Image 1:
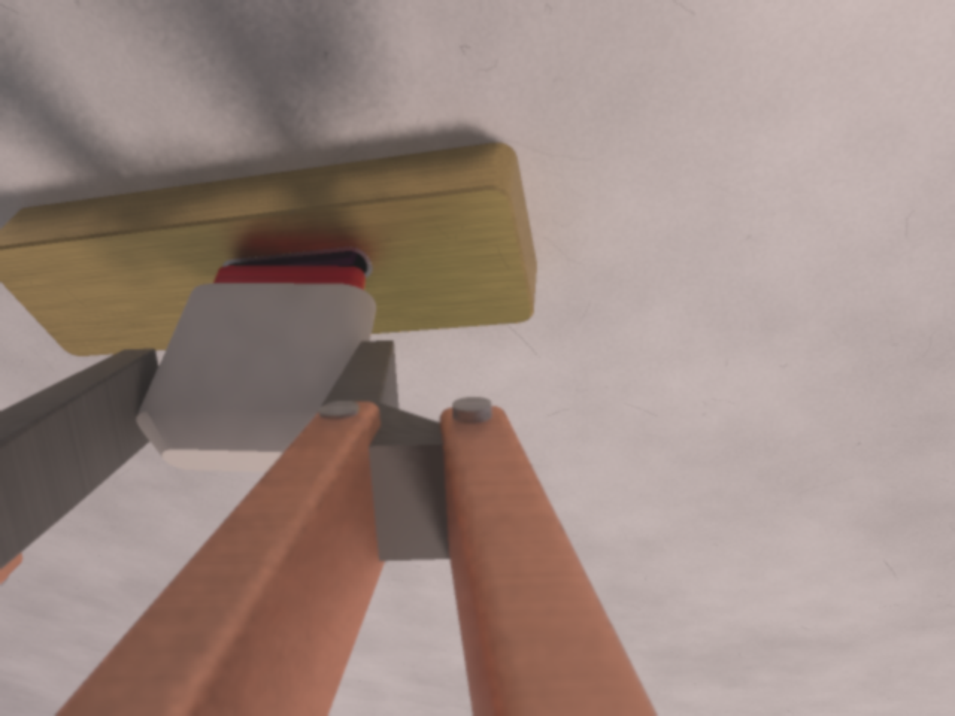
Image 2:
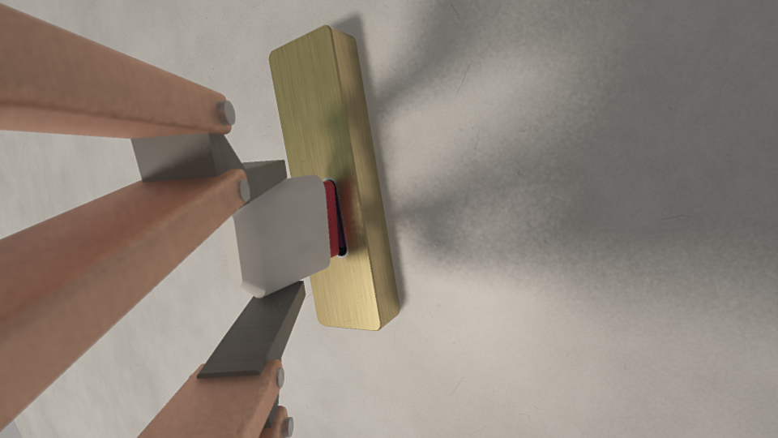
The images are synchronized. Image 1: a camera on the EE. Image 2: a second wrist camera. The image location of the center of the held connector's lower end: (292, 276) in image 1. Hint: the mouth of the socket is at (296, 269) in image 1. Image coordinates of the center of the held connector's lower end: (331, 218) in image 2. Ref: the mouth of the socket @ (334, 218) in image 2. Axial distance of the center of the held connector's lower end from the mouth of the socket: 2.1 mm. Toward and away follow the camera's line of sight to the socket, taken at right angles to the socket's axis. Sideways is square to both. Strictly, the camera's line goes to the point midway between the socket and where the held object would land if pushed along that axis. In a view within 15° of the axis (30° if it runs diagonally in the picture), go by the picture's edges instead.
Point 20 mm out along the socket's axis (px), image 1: (263, 341)
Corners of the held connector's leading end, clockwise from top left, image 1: (214, 264), (362, 265), (367, 286), (224, 285)
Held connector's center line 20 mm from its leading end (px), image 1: (267, 355)
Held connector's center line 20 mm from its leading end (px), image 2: (290, 231)
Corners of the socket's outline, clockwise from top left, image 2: (321, 181), (334, 178), (348, 255), (335, 256)
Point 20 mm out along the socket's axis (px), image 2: (297, 228)
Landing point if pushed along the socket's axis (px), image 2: (335, 217)
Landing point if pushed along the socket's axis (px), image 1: (295, 269)
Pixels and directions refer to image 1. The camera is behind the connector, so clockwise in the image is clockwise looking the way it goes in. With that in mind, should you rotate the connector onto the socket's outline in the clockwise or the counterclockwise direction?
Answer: Rotate it in the counterclockwise direction.
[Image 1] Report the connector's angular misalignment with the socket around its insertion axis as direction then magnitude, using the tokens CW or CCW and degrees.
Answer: CW 10.0
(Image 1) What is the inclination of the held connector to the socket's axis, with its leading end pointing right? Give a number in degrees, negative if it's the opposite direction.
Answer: -4.8
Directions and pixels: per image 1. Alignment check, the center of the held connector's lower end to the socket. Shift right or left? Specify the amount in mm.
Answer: Right, 0.2 mm
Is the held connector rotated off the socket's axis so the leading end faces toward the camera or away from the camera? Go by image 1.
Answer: Toward
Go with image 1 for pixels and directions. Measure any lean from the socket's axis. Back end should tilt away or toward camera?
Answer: toward
